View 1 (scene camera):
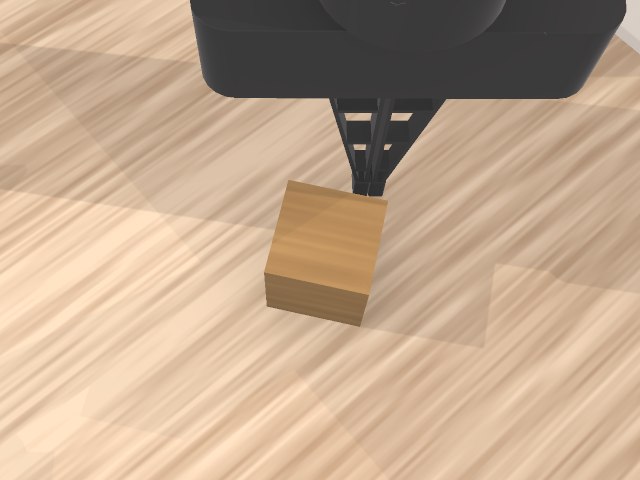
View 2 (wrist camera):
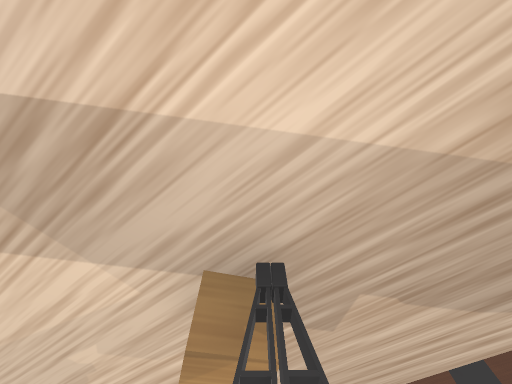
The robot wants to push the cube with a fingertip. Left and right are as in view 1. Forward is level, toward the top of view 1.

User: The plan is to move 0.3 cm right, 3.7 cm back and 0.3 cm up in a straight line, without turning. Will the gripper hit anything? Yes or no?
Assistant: Yes
